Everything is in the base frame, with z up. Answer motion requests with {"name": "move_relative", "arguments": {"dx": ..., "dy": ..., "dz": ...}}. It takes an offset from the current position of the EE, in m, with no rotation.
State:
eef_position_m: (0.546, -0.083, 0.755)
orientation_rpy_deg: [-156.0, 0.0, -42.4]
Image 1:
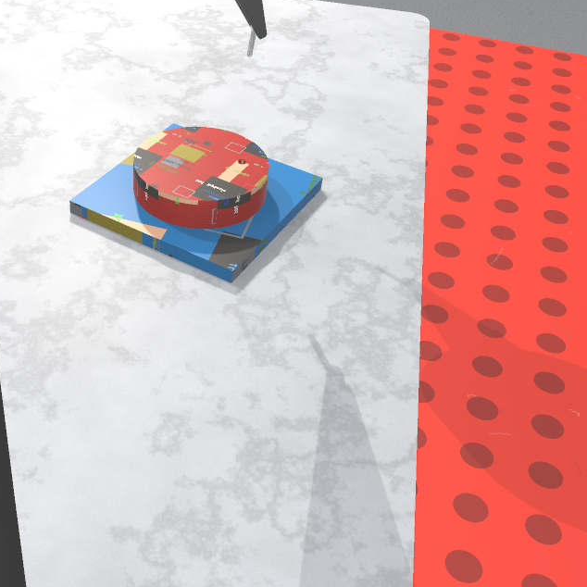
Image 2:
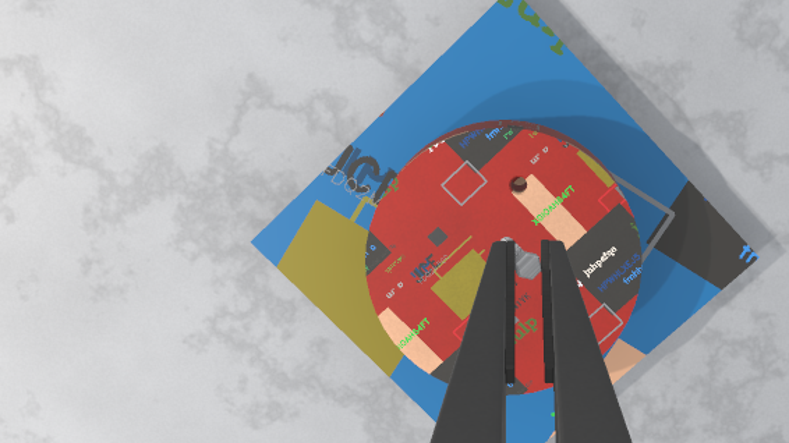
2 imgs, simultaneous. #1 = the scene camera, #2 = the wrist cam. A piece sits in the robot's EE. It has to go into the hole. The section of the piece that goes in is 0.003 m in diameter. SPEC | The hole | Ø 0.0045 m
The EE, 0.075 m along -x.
{"name": "move_relative", "arguments": {"dx": -0.075, "dy": 0.000, "dz": 0.000}}
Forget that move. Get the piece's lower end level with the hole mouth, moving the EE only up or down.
{"name": "move_relative", "arguments": {"dx": 0.000, "dy": 0.000, "dz": -0.064}}
